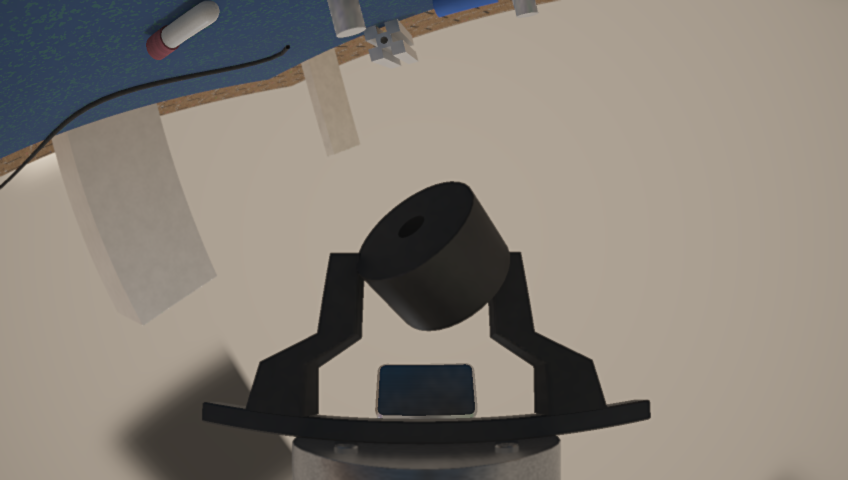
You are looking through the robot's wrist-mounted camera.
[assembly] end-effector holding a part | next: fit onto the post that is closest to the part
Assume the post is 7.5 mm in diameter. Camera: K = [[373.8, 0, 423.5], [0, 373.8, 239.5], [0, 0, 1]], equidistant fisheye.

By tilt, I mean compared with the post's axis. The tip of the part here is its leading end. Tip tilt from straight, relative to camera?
9° toward the camera.

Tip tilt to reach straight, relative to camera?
9° away from the camera.

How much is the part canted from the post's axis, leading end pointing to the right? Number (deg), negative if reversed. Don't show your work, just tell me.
-21

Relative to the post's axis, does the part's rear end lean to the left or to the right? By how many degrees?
right, 21 deg

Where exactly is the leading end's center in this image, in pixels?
(411, 226)

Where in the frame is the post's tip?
(351, 32)

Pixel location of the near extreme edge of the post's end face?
(350, 29)

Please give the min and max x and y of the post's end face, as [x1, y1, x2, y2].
[336, 27, 365, 37]

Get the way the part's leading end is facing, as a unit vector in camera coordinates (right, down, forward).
[-0.54, -0.69, -0.47]

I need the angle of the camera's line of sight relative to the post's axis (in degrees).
77 deg

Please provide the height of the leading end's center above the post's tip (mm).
52.6 mm

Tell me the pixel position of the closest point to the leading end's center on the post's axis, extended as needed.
(403, 226)

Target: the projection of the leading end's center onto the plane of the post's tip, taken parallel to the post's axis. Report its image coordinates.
(358, 29)
